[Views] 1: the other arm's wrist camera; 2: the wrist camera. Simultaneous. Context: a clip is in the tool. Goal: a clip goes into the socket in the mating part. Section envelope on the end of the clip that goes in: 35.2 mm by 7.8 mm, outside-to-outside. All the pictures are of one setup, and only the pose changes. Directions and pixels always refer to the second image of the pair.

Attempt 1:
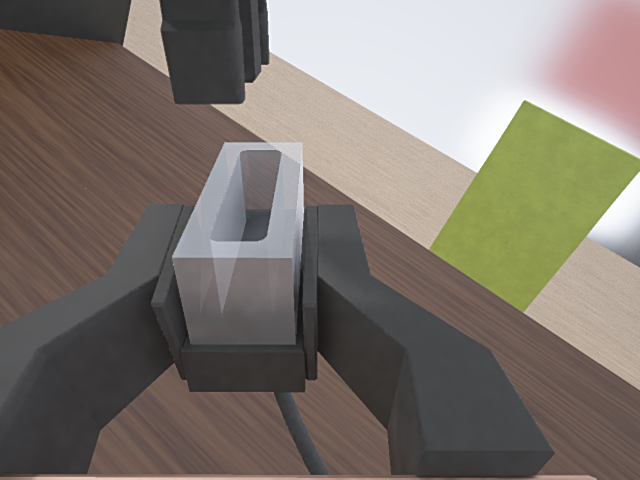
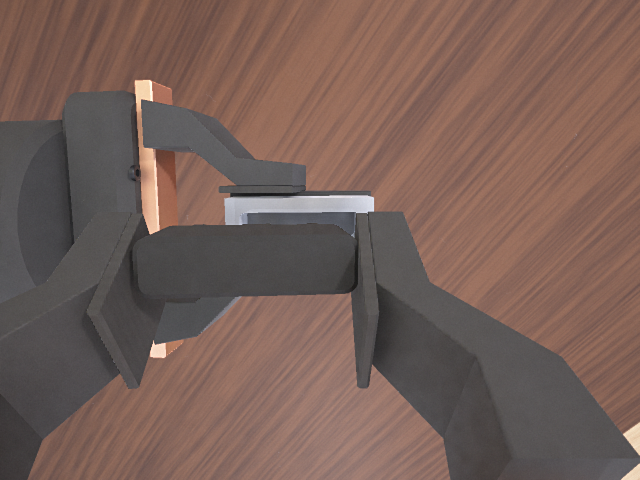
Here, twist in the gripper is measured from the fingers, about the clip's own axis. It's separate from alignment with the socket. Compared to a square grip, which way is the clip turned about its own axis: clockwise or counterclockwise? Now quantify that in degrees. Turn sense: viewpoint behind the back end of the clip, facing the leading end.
0 deg
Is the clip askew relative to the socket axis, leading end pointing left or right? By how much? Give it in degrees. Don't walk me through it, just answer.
left, 4 deg
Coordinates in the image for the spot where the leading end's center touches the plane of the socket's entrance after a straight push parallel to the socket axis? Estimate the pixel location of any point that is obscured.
[265, 229]

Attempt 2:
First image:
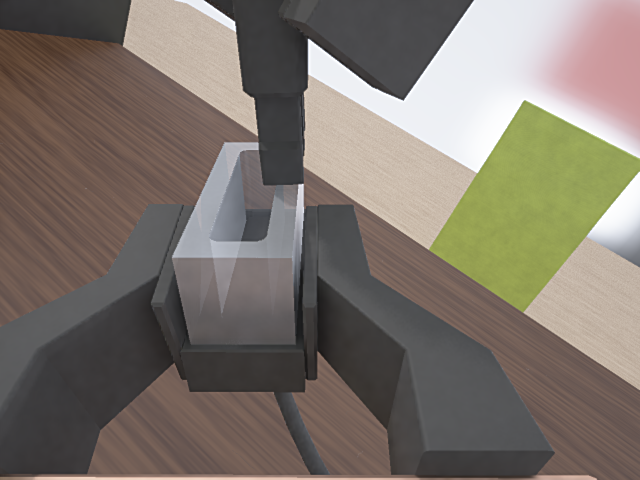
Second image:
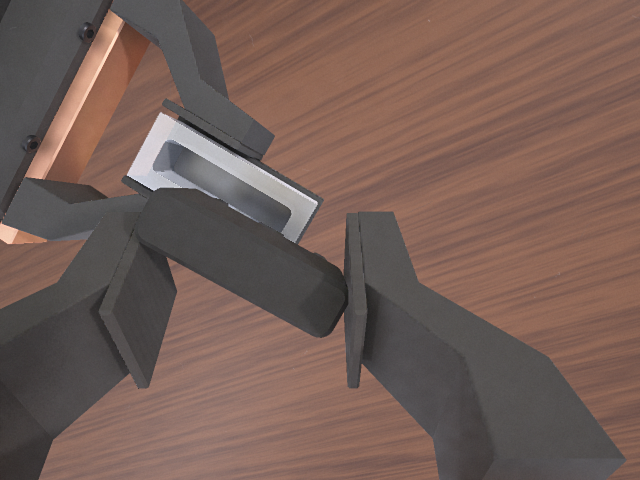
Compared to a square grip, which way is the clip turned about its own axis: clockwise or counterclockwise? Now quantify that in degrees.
clockwise, 29 deg
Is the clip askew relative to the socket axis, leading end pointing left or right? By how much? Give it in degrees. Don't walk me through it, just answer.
left, 1 deg
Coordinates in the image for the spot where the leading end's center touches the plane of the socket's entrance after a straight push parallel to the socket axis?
[265, 241]

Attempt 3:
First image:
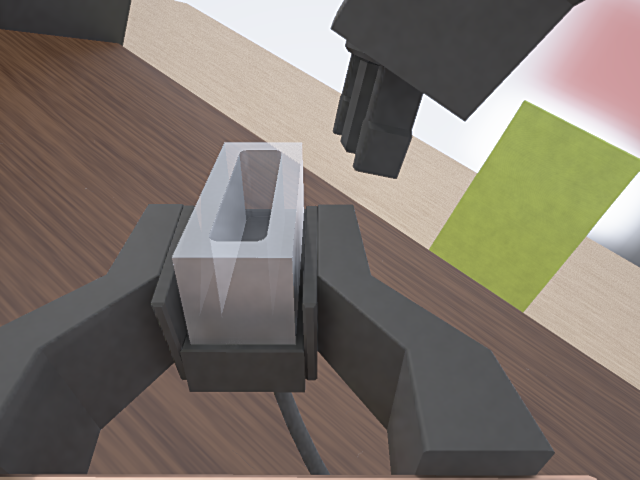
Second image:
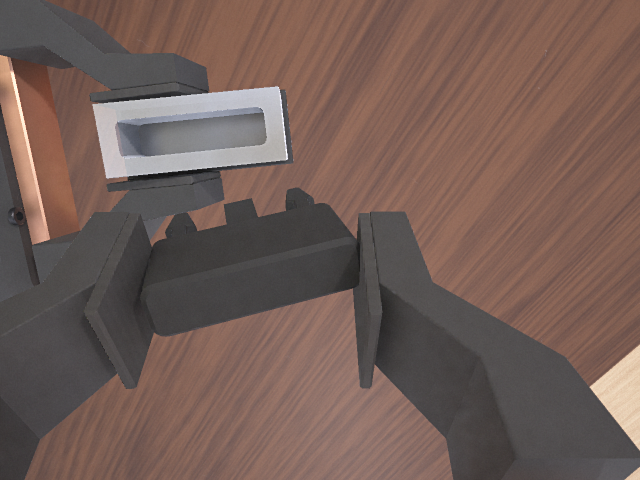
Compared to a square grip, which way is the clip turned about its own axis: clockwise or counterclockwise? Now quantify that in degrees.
counterclockwise, 9 deg
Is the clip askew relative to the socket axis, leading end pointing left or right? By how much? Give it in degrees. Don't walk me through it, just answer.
left, 10 deg
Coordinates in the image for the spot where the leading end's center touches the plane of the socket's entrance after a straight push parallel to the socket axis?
[242, 213]

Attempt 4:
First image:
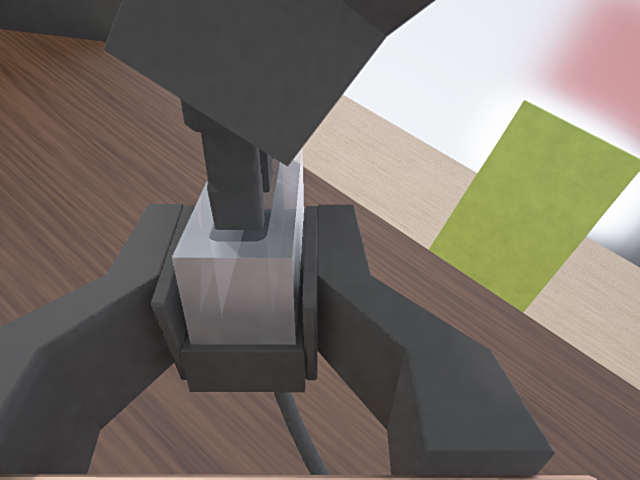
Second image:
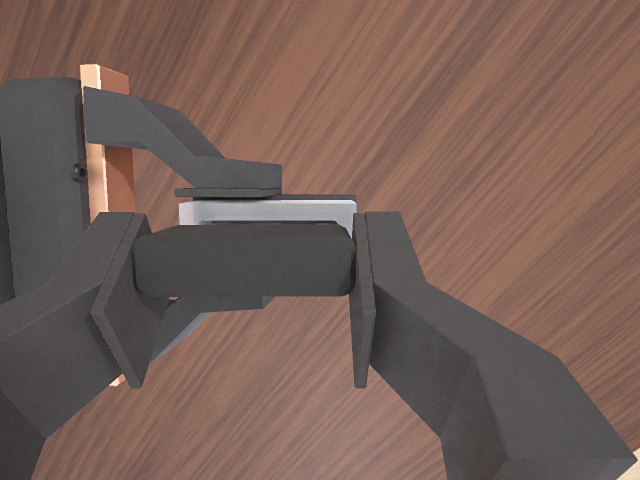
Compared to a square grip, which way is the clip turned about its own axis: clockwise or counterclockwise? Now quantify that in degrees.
0 deg
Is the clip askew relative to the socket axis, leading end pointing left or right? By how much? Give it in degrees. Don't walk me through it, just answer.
0 deg
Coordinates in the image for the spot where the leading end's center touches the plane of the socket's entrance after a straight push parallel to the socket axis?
[268, 238]
